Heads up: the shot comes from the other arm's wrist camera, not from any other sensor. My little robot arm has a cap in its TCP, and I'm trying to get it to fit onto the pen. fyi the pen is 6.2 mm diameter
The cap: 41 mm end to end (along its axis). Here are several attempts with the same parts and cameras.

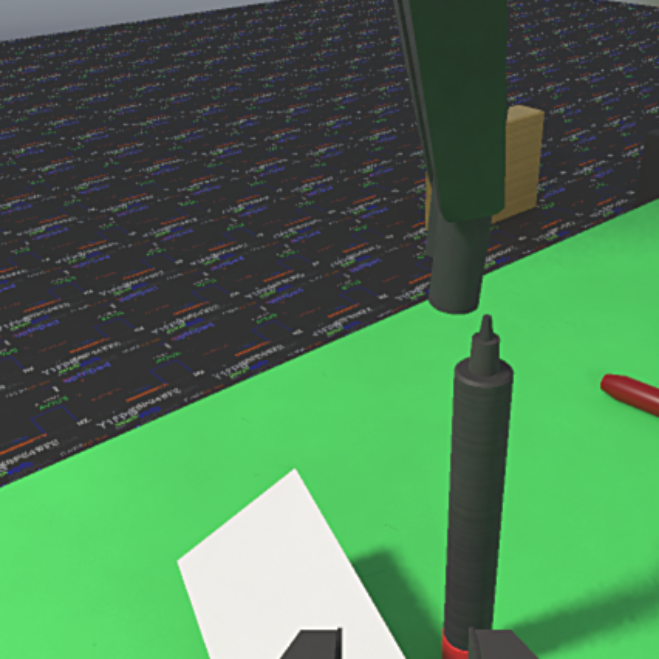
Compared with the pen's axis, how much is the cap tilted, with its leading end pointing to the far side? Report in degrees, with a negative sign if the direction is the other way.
0

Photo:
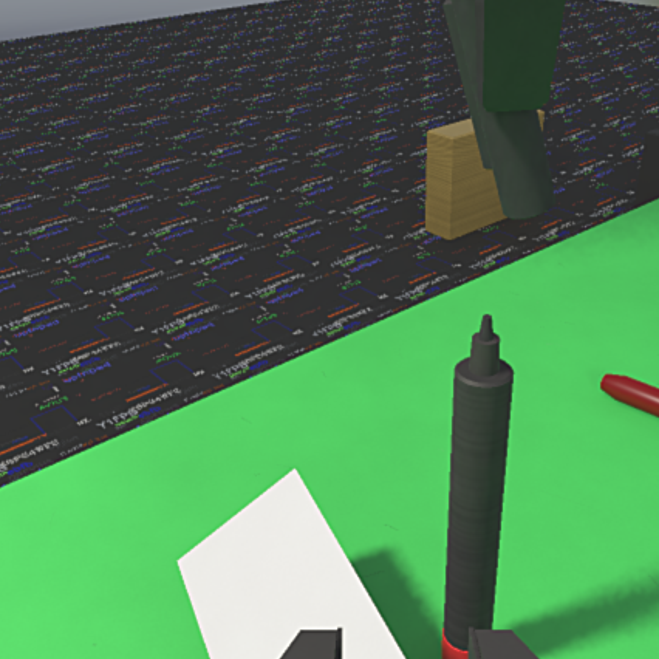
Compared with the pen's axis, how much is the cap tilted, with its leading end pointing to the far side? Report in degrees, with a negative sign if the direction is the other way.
4

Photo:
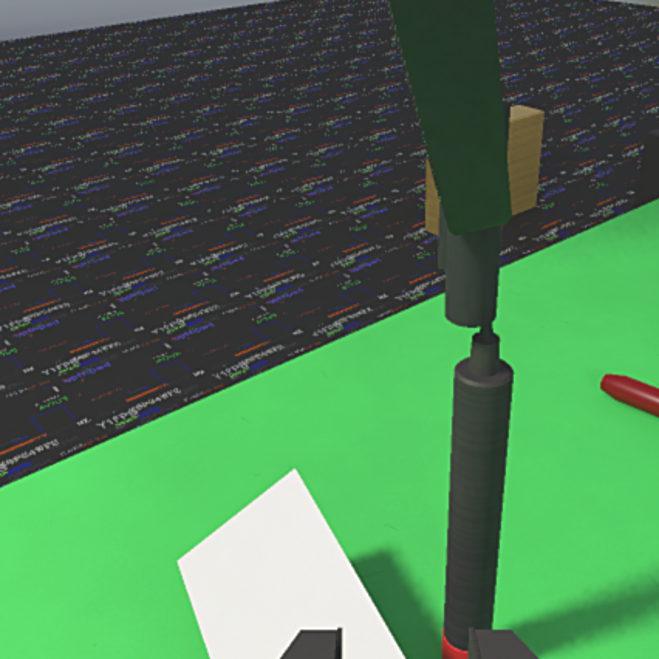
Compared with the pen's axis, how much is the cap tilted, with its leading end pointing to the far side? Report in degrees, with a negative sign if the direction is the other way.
0

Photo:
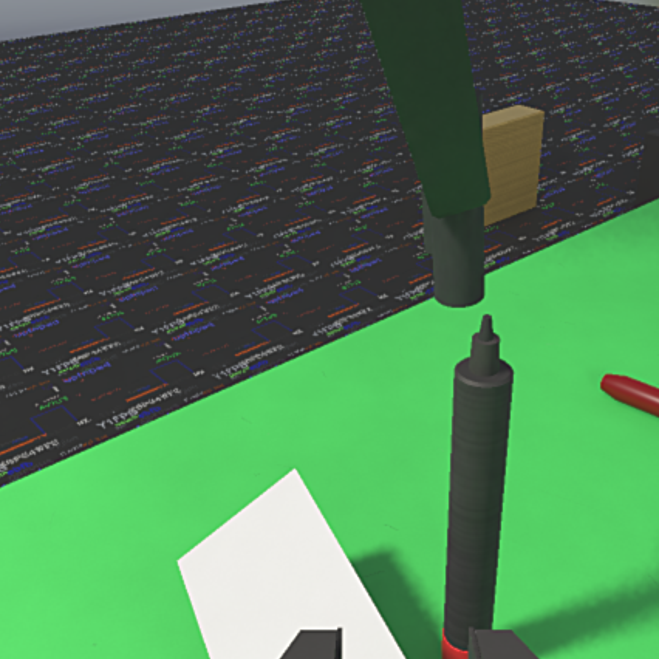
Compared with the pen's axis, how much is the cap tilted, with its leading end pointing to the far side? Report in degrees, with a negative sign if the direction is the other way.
1

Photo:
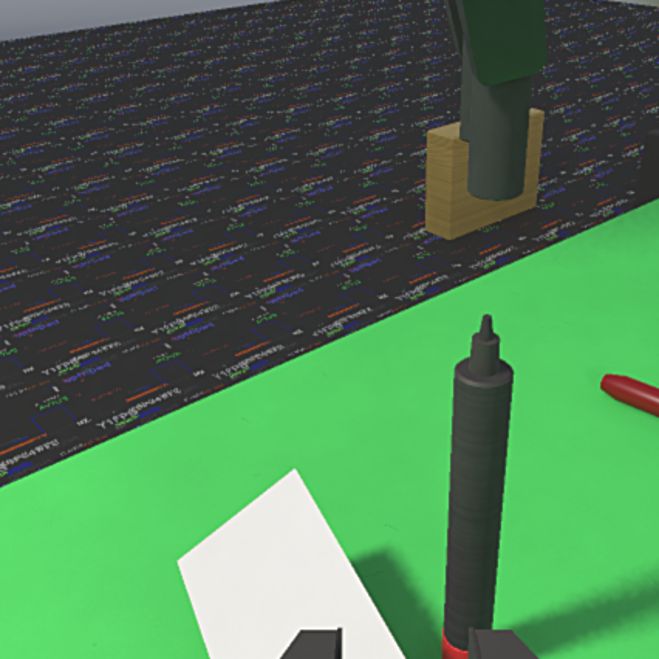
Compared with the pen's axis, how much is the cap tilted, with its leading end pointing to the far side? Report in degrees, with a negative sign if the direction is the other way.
0

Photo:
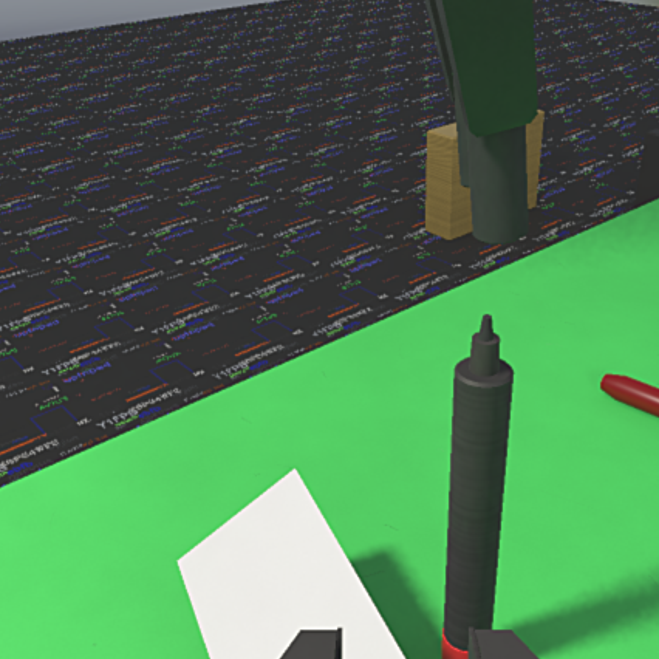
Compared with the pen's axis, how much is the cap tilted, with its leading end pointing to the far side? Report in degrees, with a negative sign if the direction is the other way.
2

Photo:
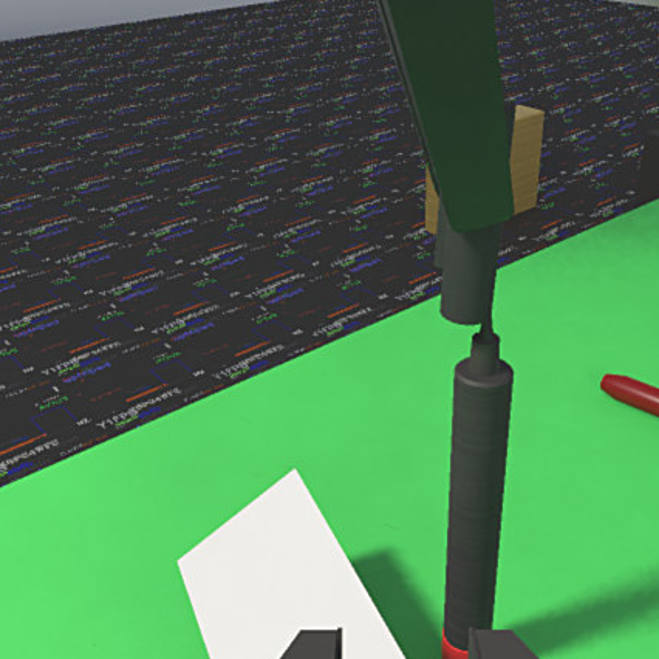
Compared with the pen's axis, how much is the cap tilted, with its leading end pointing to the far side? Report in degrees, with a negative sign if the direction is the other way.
-1

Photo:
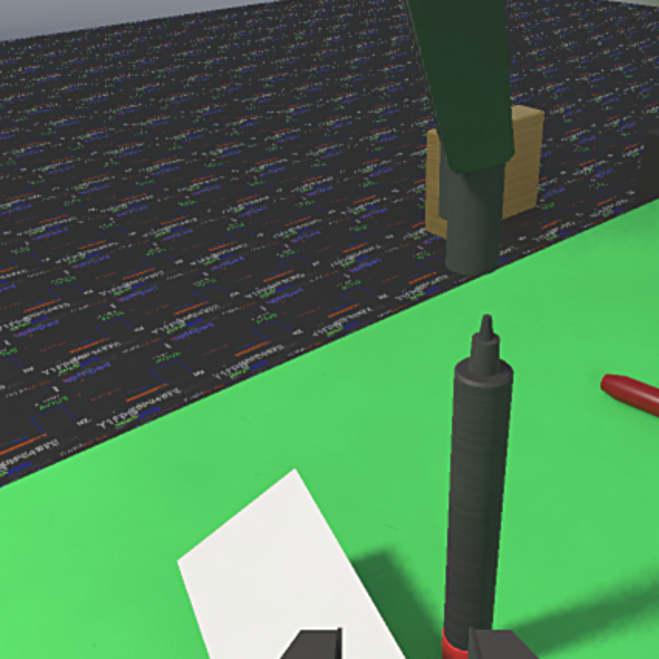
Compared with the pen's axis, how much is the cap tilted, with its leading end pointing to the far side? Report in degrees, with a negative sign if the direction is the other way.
-2
